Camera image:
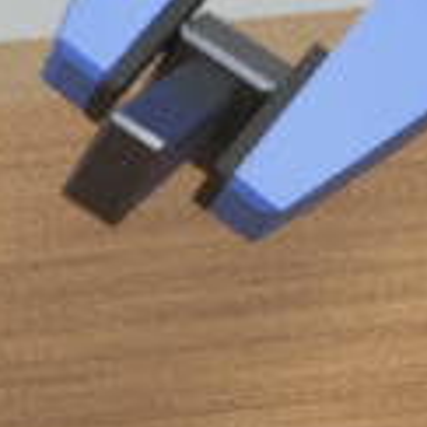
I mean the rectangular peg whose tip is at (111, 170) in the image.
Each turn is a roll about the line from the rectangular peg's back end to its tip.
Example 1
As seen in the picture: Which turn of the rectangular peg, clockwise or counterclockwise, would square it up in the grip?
clockwise
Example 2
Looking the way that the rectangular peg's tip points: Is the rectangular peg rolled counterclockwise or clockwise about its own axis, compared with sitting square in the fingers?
clockwise
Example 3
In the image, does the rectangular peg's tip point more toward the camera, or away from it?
toward
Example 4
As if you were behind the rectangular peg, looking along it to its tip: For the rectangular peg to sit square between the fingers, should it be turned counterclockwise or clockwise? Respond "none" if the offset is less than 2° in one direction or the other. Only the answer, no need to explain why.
counterclockwise
